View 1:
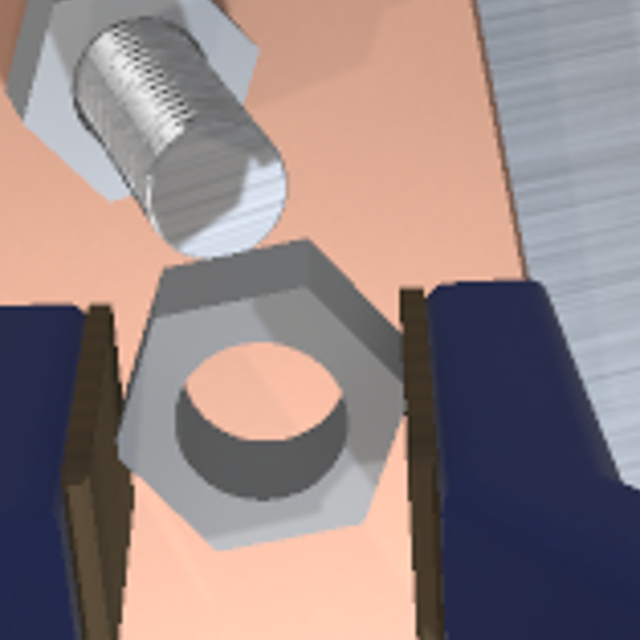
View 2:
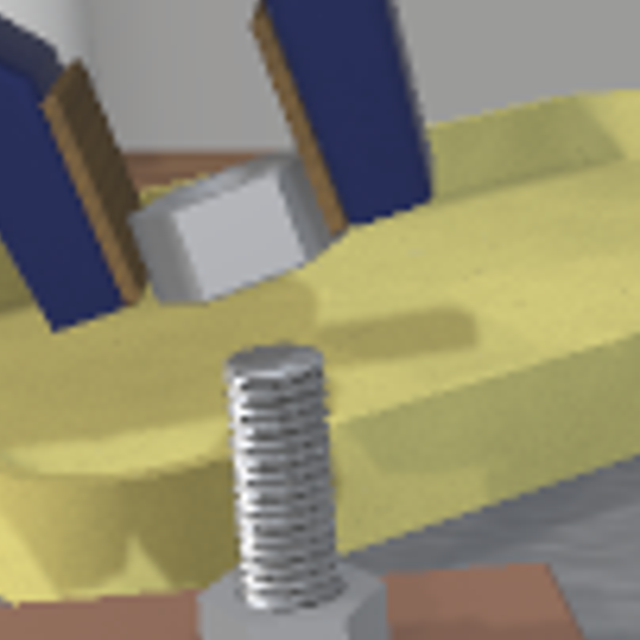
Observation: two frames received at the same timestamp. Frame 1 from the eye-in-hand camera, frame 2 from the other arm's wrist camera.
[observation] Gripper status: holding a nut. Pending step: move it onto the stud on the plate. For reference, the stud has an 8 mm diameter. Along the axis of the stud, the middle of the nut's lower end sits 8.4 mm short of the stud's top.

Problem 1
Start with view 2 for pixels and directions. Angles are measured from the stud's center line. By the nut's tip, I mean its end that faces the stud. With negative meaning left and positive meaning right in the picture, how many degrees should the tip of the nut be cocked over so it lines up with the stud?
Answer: -16°
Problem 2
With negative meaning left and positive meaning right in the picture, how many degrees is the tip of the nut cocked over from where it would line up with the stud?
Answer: 16°
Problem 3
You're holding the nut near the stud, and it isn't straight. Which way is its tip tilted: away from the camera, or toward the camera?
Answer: toward
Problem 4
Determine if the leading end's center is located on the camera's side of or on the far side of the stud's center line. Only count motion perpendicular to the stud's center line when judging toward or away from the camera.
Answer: Camera's side
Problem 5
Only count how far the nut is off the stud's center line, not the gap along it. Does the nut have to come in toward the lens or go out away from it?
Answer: out
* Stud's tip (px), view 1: (218, 193)
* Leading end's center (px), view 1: (264, 366)
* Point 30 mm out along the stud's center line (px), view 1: (389, 433)
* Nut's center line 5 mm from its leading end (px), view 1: (262, 407)
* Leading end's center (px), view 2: (254, 270)
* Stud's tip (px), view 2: (273, 357)
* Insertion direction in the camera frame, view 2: [0.11, 0.95, 0.28]
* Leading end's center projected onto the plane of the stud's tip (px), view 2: (262, 381)
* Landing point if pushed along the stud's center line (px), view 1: (224, 304)
